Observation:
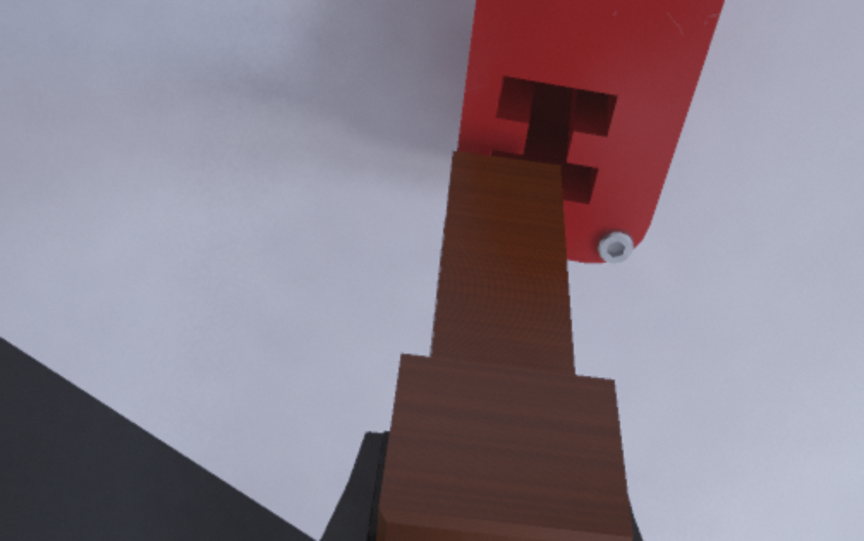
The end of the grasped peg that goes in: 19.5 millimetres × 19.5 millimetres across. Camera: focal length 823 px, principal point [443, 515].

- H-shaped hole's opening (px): [547, 143]
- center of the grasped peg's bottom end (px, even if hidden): [498, 206]
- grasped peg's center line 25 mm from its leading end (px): [496, 282]
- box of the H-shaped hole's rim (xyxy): [486, 75, 614, 204]
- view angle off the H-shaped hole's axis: 25 deg
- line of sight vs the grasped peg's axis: 29 deg
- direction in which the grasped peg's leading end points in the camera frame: [0.06, -0.76, 0.65]
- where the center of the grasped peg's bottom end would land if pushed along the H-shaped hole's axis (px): [501, 187]

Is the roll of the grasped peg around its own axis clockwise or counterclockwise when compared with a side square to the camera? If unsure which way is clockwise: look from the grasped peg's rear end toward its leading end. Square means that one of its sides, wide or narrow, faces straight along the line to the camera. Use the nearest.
clockwise

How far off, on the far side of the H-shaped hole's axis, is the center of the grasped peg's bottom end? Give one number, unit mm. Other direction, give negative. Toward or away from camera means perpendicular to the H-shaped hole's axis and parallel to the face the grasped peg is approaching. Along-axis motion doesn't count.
10

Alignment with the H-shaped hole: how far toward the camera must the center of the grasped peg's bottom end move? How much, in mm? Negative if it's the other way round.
10

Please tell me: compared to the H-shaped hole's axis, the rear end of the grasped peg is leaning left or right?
right

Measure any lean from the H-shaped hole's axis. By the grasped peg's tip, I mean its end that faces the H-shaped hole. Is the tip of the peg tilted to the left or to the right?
The tip is tilted to the left.

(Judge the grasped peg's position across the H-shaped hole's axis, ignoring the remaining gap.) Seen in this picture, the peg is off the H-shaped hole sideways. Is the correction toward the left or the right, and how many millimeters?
Toward the right, 7 mm

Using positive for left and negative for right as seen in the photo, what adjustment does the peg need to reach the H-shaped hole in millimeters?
-7 mm
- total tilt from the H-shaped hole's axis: 4 deg
